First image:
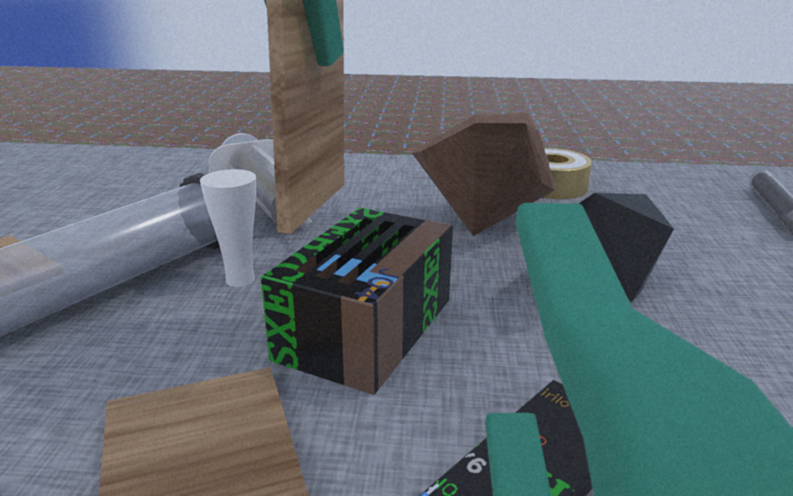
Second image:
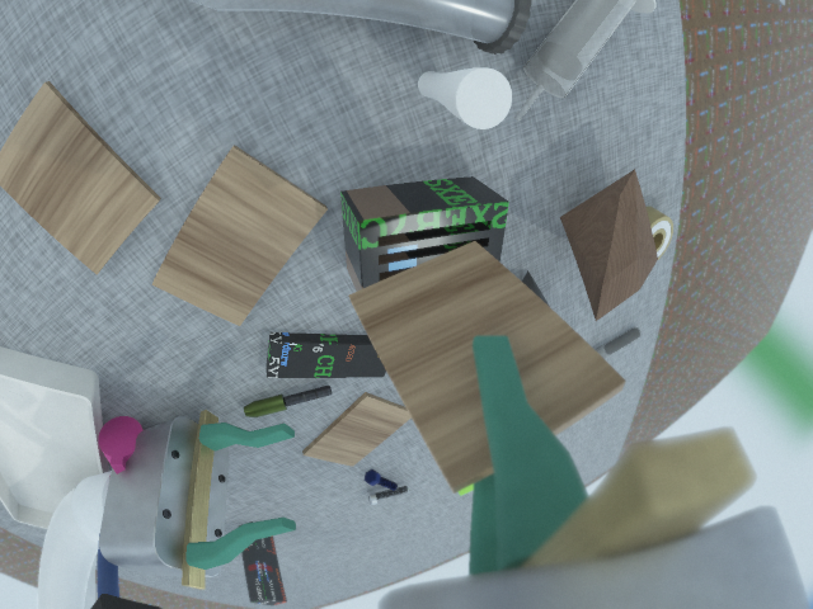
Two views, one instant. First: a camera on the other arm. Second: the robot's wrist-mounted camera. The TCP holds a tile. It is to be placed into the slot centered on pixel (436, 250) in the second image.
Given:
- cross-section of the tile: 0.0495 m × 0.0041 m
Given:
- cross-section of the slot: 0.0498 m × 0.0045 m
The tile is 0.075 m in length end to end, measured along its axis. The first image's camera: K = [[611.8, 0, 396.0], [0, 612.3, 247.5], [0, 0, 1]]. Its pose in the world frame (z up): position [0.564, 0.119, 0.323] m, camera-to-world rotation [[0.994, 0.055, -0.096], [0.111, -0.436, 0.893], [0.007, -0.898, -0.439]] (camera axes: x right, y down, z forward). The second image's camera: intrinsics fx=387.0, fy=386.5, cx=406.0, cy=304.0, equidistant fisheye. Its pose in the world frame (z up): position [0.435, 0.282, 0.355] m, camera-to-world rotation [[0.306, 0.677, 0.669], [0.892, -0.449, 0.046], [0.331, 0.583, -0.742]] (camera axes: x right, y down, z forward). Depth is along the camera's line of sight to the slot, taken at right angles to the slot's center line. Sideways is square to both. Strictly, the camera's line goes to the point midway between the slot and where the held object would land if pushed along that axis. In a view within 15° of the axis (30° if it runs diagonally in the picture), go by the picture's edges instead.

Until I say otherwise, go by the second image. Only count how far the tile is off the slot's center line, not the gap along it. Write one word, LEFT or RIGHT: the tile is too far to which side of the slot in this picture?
LEFT
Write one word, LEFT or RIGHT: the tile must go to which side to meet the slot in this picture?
RIGHT
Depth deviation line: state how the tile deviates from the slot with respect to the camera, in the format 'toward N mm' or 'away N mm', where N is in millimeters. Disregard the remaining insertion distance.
toward 14.5 mm
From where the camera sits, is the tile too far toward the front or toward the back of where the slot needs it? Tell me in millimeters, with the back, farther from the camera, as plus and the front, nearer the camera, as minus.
-14.5 mm
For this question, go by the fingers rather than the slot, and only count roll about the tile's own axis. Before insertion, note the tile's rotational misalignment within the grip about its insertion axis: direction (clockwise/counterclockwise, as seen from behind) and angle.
Counterclockwise, 13°
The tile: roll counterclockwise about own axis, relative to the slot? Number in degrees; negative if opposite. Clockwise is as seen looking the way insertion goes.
13
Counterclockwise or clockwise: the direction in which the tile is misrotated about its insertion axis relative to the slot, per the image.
counterclockwise
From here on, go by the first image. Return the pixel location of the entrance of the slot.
[358, 247]
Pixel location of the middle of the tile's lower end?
[314, 206]
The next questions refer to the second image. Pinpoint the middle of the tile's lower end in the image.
[415, 270]
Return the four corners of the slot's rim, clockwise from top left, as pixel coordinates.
[378, 255], [489, 237], [488, 246], [378, 265]
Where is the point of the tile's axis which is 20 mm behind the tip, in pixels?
[441, 302]
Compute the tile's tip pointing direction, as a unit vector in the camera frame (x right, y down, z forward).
[-0.39, -0.56, 0.73]
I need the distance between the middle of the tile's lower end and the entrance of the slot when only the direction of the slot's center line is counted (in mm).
20.6
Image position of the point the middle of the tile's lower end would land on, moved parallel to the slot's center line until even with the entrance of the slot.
[396, 243]
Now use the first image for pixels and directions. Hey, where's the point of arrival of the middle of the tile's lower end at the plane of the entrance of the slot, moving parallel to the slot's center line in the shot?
[317, 263]
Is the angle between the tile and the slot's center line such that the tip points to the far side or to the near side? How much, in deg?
3° to the near side
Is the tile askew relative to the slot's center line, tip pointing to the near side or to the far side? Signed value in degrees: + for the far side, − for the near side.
-3
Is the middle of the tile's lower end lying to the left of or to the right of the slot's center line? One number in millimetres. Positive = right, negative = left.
-14.2
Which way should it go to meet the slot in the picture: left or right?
Right
